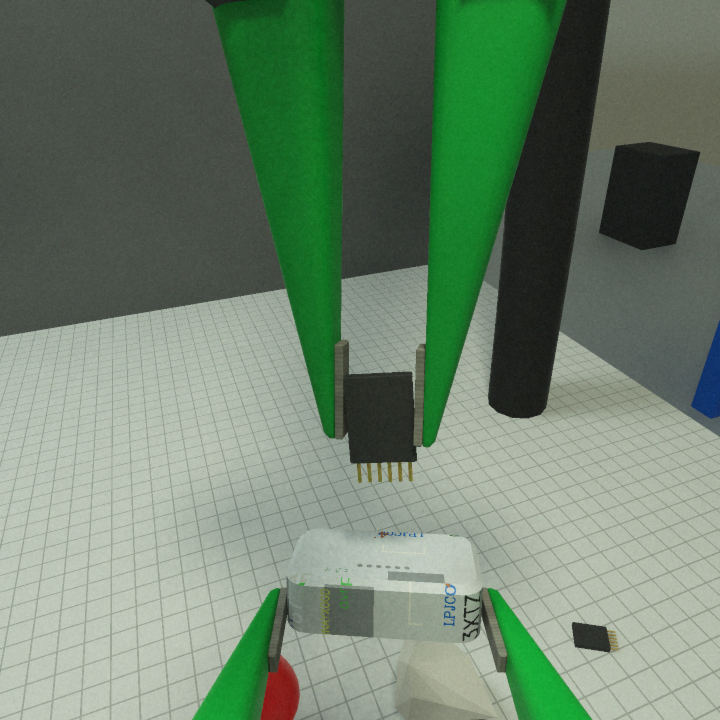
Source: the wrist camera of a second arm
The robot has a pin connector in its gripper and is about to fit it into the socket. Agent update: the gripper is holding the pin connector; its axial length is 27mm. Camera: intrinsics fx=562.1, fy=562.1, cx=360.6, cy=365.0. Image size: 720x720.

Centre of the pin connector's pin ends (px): [385, 481]
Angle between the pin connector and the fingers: 5 deg
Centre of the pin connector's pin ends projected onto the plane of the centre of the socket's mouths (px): [383, 577]
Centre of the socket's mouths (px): [383, 566]
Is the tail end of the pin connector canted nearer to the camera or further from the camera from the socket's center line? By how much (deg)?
0 deg
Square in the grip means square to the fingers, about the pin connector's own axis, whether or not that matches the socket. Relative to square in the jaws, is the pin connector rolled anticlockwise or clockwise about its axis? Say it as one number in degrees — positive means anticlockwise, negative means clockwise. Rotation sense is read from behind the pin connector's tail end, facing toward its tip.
8
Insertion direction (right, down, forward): [-0.01, 0.97, 0.23]
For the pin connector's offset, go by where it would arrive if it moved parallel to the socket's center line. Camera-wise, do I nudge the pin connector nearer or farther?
farther
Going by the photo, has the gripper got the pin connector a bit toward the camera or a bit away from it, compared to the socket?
A bit toward the camera, 5.2 mm.
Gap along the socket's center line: 27.2 mm
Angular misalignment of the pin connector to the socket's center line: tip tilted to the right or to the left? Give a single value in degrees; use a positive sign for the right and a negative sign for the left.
5
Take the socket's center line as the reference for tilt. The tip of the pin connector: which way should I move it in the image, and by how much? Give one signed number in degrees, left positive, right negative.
5°
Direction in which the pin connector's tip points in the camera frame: [0.07, 0.97, 0.22]
